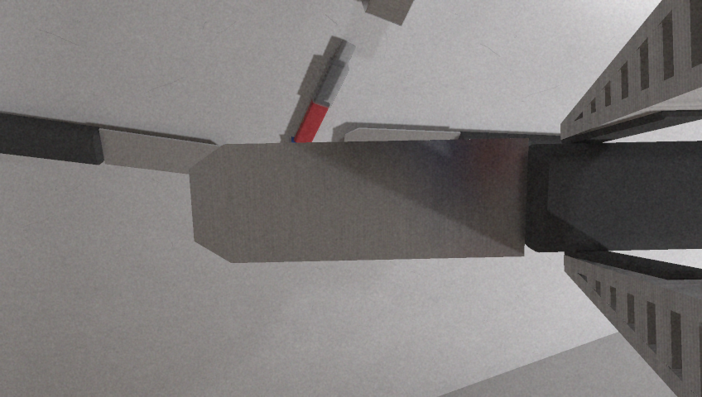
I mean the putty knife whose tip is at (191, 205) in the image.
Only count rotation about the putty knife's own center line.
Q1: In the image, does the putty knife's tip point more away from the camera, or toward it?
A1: away
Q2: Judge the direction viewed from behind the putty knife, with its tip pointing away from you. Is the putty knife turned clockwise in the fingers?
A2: no
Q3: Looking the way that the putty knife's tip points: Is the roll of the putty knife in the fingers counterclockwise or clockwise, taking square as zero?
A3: counterclockwise
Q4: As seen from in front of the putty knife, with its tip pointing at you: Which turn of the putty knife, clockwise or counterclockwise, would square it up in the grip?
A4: counterclockwise
